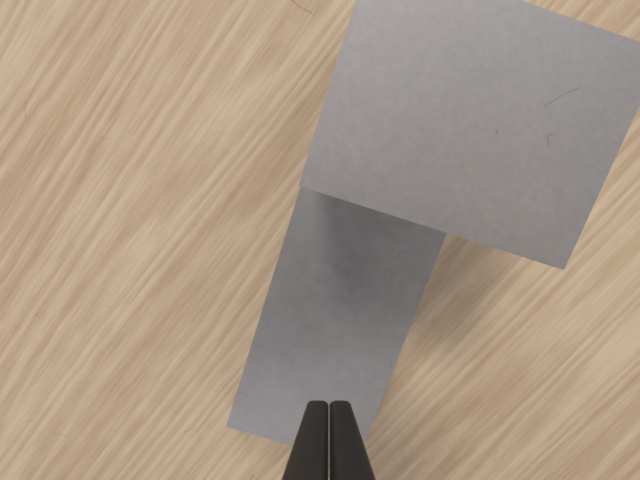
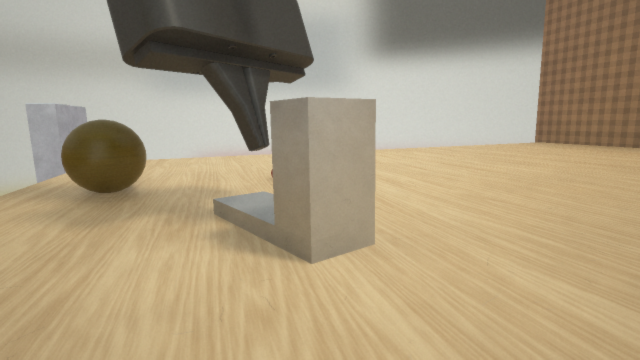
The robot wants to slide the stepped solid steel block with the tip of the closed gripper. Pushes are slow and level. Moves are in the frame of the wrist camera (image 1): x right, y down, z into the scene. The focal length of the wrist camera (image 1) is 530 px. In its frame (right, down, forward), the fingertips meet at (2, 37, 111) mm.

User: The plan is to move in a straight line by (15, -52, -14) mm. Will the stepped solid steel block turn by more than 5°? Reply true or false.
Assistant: false

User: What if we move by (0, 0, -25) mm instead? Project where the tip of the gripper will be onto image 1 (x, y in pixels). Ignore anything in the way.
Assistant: (331, 468)

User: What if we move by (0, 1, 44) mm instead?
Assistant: (326, 369)

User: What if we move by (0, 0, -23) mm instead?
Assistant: (331, 462)

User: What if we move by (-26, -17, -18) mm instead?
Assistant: (184, 352)

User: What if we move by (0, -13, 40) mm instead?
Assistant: (326, 325)

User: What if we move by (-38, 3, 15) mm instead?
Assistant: (169, 406)
